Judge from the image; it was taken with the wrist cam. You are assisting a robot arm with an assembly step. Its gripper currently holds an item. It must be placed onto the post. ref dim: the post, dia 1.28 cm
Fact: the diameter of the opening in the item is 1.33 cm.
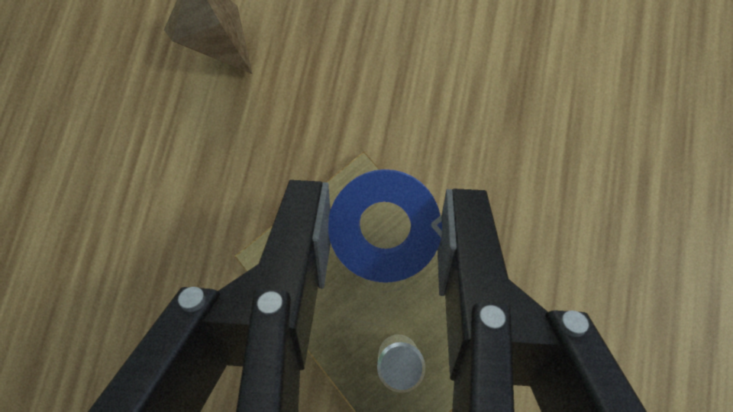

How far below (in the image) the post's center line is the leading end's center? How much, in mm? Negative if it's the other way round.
-37.0
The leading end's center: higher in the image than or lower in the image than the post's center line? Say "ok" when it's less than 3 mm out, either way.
Higher
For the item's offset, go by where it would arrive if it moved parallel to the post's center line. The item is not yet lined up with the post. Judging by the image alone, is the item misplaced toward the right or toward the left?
Toward the left
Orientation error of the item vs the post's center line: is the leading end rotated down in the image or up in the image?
Up
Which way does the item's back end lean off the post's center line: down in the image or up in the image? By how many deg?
Down, 21°
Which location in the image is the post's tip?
(401, 367)
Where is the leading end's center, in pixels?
(385, 223)
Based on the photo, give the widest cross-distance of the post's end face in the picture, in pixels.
44 px
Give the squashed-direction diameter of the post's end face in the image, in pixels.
41 px
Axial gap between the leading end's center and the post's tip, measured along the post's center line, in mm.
Unclear when looking along the axis: about 0 to 14 mm. A side view would help.
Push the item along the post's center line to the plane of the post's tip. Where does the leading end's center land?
(385, 229)
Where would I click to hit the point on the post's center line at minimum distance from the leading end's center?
(402, 373)
